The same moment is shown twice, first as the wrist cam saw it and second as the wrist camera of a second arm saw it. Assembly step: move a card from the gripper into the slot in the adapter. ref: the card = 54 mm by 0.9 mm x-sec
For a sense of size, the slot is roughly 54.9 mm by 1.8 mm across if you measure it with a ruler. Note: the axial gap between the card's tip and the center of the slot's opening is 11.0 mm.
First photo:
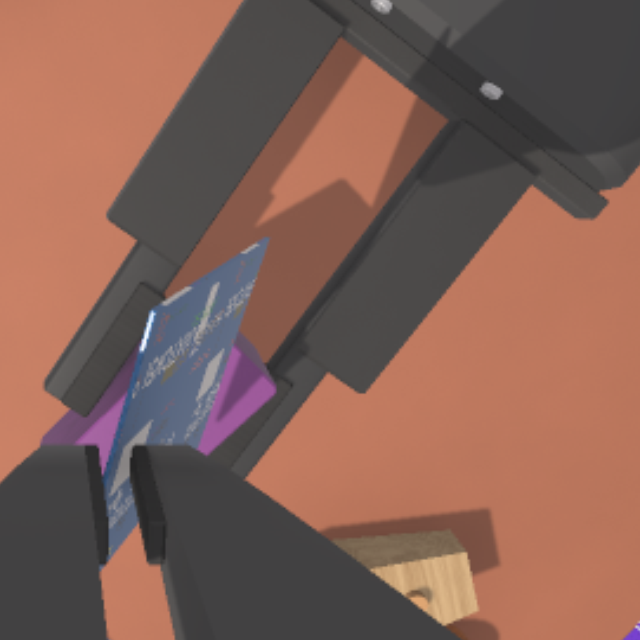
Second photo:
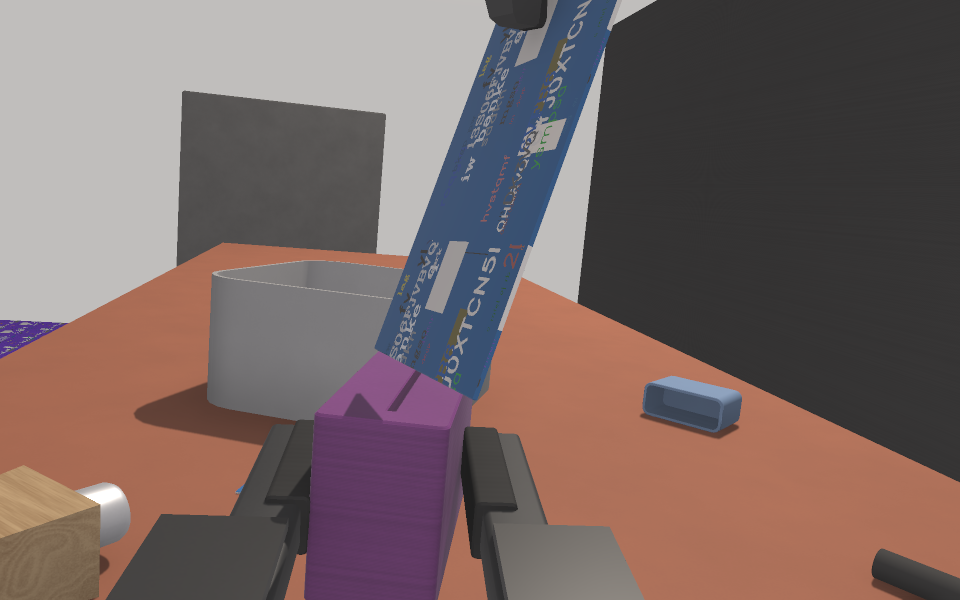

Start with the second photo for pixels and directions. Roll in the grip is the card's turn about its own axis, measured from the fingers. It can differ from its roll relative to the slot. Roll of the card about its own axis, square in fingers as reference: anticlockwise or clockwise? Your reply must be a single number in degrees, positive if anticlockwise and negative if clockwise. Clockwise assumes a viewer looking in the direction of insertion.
-14
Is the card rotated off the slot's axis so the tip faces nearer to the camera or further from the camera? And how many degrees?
11° nearer
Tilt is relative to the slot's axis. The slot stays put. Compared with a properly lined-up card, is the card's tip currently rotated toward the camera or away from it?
The tip is rotated 11° toward the camera.
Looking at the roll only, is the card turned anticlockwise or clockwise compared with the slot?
Anticlockwise
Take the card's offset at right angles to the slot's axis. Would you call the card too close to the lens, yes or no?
Yes
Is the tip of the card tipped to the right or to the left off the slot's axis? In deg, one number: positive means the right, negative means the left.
-16
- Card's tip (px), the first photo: [230, 347]
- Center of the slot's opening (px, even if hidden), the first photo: [144, 443]
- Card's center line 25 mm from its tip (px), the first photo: [204, 374]
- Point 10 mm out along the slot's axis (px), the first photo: [145, 456]
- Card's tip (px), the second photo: [416, 370]
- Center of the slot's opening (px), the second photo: [412, 378]
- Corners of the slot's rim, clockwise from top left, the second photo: [425, 355], [432, 355], [395, 410], [387, 409]
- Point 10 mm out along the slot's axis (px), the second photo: [416, 339]
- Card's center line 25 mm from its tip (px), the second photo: [460, 252]
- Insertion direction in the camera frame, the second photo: [-0.09, 0.99, 0.14]
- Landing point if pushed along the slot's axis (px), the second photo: [412, 424]
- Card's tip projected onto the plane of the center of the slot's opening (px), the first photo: [225, 336]
